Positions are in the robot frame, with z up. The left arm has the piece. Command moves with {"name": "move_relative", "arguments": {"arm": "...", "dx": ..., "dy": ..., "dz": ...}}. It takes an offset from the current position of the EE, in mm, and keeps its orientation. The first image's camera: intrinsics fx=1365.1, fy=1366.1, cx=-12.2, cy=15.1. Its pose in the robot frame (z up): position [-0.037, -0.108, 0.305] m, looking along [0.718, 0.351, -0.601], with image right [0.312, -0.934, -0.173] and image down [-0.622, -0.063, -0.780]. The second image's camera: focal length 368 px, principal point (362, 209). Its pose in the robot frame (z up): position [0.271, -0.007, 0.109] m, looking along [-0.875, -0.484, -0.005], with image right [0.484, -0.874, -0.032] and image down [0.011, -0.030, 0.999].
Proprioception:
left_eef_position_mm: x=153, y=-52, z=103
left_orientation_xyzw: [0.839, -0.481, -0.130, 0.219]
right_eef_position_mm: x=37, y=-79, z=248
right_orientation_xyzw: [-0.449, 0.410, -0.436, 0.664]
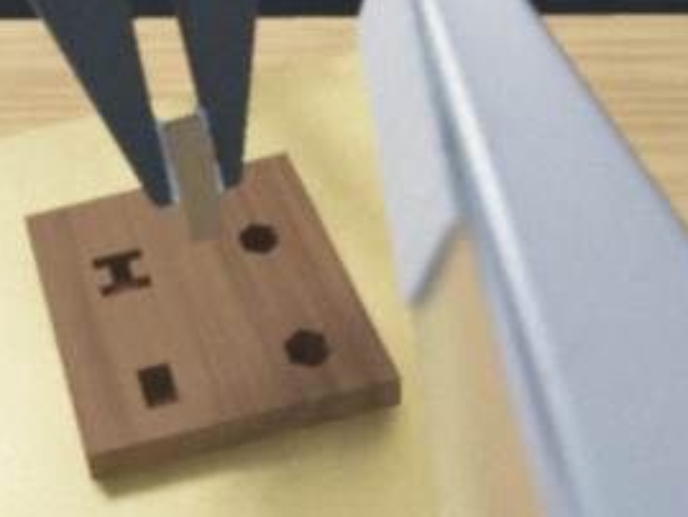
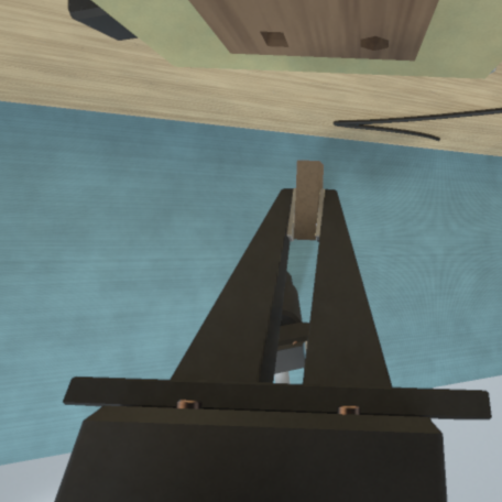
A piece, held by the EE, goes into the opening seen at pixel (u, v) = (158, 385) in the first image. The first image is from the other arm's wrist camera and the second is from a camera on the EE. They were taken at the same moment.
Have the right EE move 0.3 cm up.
{"name": "move_relative", "arguments": {"arm": "right", "dx": 0, "dy": 0, "dz": 3}}
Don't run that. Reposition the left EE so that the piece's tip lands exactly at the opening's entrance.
{"name": "move_relative", "arguments": {"arm": "left", "dx": -11, "dy": 10, "dz": -43}}
